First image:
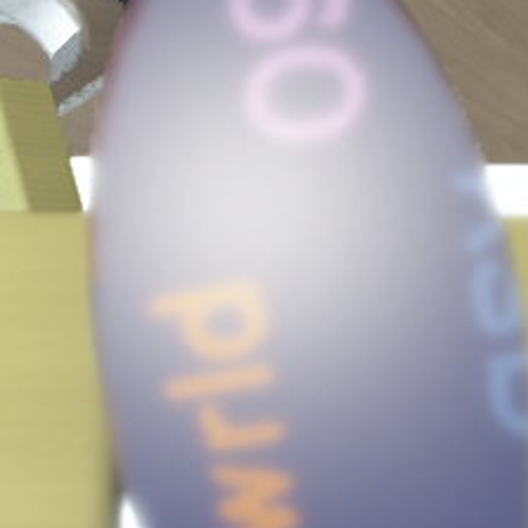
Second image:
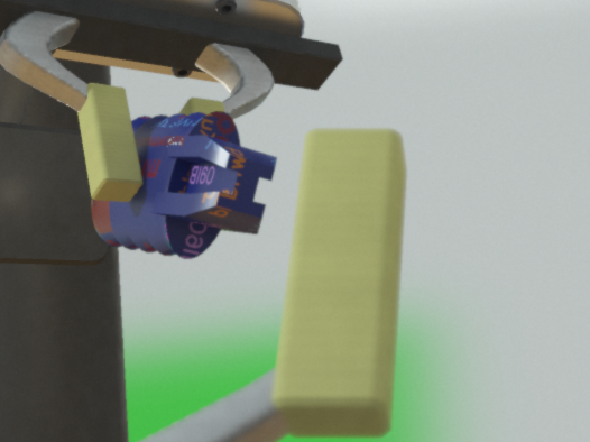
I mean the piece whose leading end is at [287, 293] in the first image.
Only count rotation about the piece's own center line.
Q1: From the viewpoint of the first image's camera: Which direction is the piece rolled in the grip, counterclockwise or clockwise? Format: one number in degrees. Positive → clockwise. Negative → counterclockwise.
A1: -10
